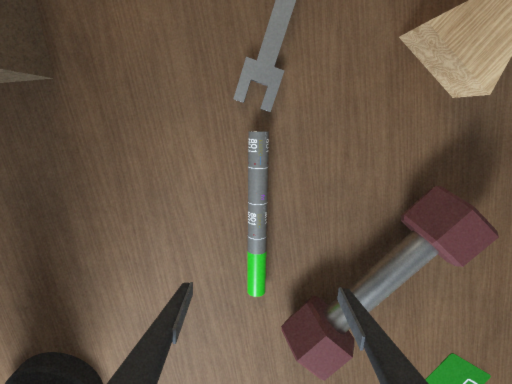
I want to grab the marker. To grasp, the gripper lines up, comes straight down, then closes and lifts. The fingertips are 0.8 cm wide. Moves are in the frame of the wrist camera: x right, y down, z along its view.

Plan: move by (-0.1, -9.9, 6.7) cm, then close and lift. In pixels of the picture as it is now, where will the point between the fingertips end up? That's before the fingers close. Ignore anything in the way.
(261, 133)

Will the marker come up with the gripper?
Yes

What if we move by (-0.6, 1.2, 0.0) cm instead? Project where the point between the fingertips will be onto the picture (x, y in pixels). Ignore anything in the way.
(255, 312)

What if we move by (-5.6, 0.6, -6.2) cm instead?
(105, 370)

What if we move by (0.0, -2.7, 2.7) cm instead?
(265, 233)

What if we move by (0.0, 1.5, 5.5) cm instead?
(263, 285)
